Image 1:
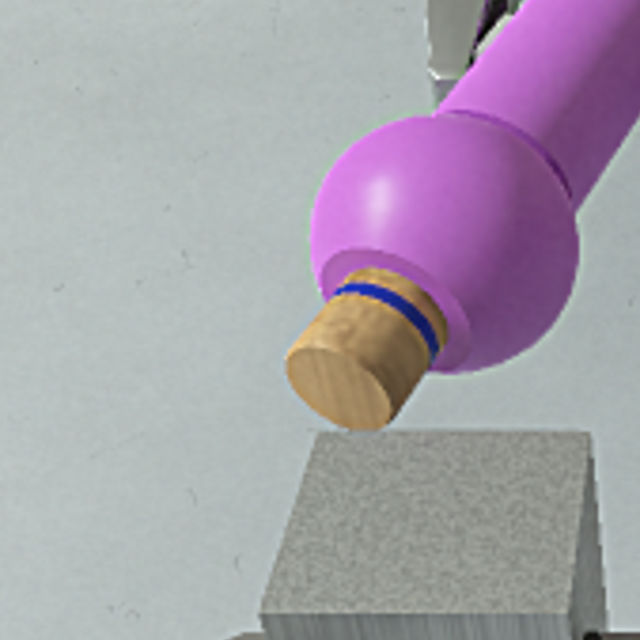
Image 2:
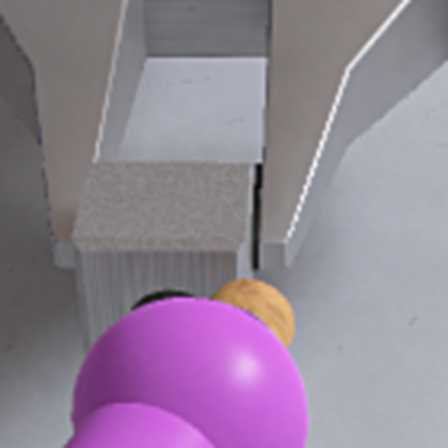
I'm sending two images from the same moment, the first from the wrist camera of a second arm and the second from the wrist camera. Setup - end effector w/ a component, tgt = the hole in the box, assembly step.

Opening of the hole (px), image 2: (171, 324)
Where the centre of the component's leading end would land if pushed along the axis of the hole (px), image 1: (315, 460)
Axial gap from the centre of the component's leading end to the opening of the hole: 7.0 mm
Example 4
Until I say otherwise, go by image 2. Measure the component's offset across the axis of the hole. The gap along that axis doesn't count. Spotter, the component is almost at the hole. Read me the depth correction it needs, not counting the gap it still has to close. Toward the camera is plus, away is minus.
-8.1 mm
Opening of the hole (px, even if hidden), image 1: (462, 528)
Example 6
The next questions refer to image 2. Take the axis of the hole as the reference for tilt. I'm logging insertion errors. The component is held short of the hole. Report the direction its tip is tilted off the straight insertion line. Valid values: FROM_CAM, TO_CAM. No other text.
FROM_CAM
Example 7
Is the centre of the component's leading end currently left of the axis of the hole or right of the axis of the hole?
Right
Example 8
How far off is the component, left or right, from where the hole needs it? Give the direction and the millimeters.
8.8 mm right
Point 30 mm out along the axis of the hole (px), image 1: (516, 264)
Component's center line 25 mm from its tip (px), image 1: (492, 181)
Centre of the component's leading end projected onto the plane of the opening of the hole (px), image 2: (256, 273)
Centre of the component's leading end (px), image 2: (254, 315)
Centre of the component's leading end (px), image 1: (338, 390)
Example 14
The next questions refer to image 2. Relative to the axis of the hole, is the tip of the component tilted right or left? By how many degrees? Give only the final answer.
19° right
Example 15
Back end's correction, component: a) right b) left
a
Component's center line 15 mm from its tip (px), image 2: (197, 403)
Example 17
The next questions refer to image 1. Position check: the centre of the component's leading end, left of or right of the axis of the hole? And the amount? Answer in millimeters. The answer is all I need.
11.3 mm left
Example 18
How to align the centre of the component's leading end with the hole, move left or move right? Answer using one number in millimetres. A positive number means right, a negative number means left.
+11.3
